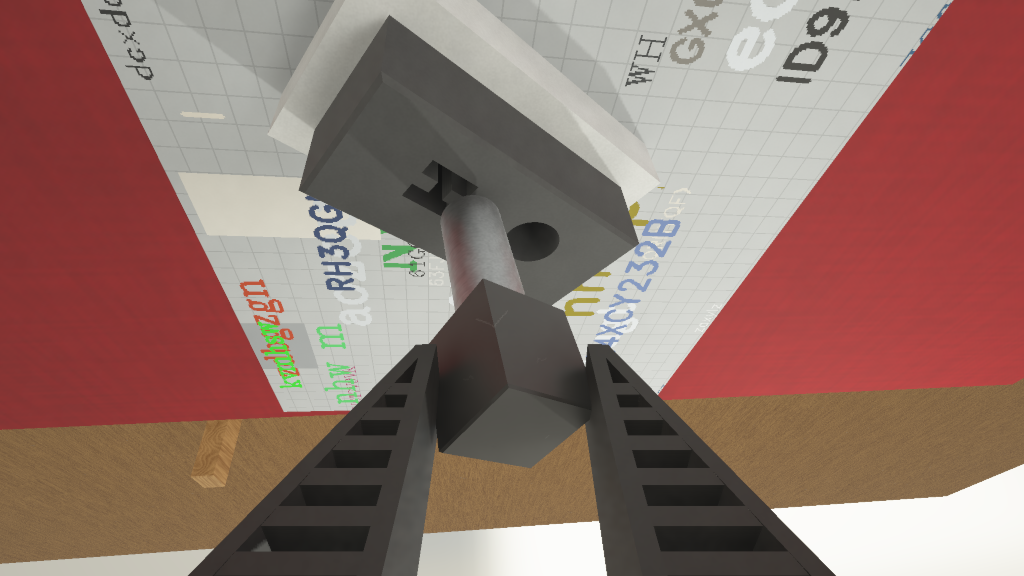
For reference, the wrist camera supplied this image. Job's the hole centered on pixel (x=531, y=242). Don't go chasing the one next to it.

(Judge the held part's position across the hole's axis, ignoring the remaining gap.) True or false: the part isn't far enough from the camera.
True
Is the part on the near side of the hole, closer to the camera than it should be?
Yes
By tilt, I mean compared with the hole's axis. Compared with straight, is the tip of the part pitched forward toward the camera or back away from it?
The tip is pitched back away from the camera.
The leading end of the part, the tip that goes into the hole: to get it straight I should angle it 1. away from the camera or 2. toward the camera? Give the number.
2
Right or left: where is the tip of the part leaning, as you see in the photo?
left
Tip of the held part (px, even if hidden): [469, 216]
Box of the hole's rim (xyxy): [503, 222, 559, 261]
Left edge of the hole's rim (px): [503, 245]
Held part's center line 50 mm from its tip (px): [501, 350]
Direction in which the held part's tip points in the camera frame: [-0.20, -0.68, 0.71]
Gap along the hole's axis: 4.2 mm
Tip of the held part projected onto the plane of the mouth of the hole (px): [469, 206]
